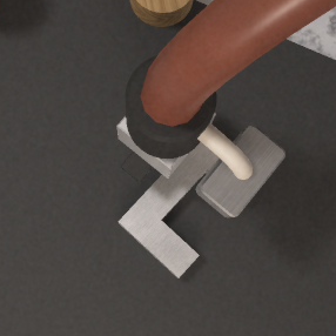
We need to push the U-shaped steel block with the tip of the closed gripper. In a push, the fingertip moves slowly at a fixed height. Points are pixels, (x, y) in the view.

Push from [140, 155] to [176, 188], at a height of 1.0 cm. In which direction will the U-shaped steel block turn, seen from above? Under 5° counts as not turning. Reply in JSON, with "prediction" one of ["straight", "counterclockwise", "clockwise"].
{"prediction": "straight"}
